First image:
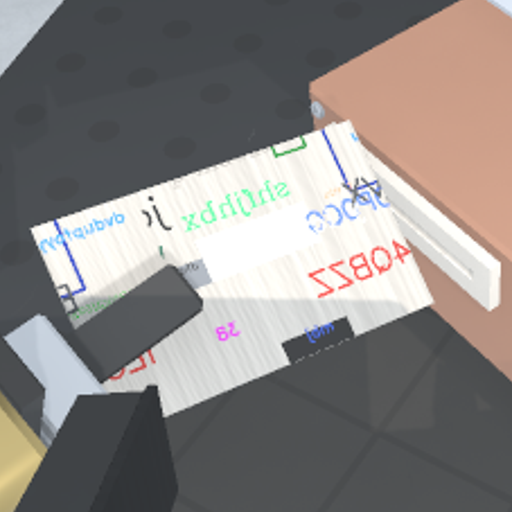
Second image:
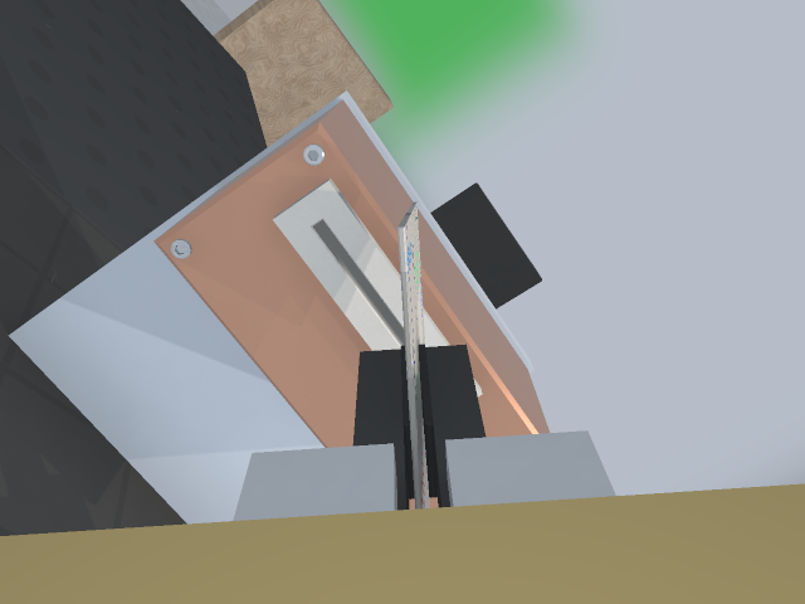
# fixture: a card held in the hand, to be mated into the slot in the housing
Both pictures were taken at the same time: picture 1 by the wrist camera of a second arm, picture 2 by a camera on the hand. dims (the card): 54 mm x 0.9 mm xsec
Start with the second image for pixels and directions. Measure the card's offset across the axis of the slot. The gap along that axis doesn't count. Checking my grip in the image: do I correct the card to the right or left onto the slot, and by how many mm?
Left, 10.0 mm
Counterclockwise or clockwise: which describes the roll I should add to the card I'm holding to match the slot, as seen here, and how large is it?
Counterclockwise, 30.5°.
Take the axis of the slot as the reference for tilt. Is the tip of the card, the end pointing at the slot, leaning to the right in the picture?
Yes
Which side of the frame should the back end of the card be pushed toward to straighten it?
Right
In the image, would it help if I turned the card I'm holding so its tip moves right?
No
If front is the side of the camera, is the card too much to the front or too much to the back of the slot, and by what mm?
Too much to the front, 3.1 mm.
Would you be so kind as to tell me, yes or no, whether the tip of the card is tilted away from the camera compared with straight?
Yes
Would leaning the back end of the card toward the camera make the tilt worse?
Yes
